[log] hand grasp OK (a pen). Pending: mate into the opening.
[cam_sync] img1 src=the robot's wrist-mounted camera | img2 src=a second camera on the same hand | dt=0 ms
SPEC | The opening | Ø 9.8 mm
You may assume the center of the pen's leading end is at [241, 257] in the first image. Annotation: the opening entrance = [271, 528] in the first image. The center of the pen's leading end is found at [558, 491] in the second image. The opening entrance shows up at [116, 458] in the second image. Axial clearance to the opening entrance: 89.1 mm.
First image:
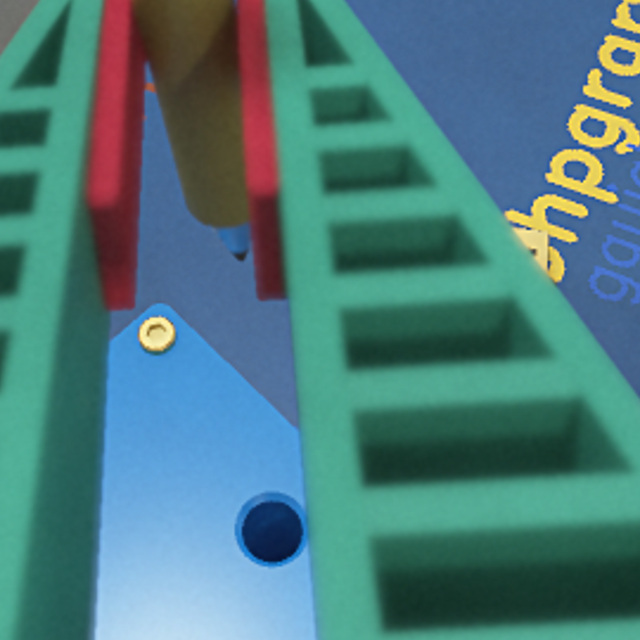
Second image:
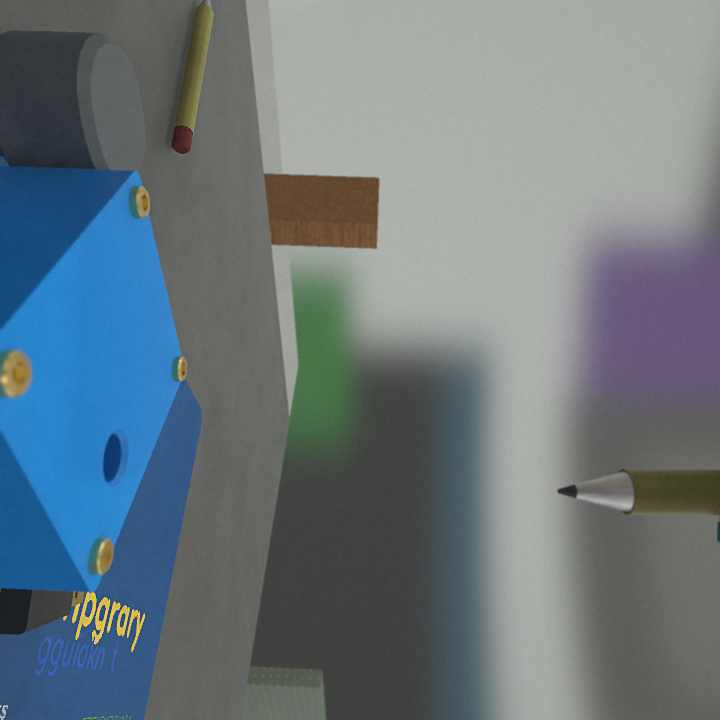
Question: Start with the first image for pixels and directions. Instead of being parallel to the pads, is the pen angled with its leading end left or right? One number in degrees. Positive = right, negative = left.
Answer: +3

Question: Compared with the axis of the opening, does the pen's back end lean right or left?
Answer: Left

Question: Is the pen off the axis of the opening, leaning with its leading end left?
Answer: No

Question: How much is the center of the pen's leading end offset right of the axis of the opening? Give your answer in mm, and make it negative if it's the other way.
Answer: +1.9

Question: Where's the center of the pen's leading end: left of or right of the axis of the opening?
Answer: Right

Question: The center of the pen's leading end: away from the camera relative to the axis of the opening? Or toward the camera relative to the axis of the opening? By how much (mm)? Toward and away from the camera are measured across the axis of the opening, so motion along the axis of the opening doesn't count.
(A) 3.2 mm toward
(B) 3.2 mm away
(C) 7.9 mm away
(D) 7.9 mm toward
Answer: A

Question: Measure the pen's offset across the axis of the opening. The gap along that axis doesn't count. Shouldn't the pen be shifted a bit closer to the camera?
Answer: No

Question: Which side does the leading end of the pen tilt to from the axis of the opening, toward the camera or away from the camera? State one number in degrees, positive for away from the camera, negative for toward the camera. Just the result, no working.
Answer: -1
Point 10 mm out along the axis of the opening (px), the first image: [267, 505]
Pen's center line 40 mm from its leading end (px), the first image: [189, 23]
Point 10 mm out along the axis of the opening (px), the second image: [164, 460]
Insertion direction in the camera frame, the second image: [-1.00, -0.04, 0.02]
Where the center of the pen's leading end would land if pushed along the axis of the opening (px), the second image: [109, 471]
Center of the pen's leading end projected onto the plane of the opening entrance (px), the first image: [287, 546]

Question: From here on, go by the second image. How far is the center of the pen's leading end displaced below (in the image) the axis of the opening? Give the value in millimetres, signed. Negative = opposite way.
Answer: +2.8
